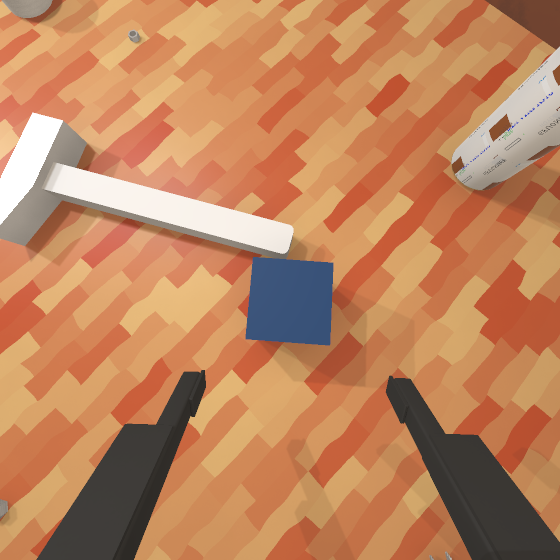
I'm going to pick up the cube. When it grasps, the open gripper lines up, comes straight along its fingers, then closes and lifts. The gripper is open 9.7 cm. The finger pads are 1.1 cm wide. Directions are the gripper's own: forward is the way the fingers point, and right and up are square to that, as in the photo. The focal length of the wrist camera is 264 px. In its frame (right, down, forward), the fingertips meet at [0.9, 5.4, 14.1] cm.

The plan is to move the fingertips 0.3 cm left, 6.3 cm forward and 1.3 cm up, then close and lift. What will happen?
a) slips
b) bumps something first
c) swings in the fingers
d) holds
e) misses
d

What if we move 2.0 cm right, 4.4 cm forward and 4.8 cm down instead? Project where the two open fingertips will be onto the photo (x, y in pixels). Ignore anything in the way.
[252, 389] and [381, 393]

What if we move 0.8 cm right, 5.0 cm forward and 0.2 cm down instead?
[237, 331] and [372, 335]
